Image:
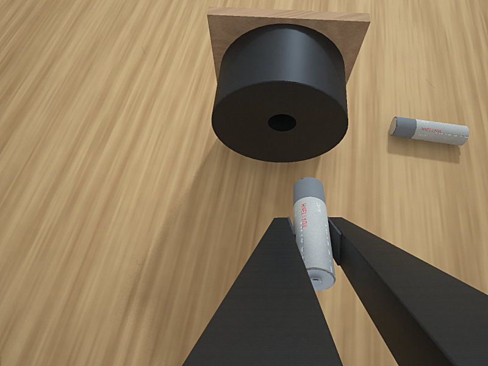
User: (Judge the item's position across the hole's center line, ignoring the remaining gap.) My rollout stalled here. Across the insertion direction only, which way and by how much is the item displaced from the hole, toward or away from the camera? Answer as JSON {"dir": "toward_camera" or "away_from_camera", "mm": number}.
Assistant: {"dir": "away_from_camera", "mm": 4}
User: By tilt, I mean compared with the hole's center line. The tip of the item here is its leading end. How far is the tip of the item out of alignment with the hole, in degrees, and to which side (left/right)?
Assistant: 2 degrees, left
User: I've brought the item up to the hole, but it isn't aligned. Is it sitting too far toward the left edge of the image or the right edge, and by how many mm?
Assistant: The right edge, 14 mm
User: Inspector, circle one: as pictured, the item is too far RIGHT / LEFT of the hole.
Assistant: Right
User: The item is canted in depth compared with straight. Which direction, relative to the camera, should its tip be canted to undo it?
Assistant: Toward the camera
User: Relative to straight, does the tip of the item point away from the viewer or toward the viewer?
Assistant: away
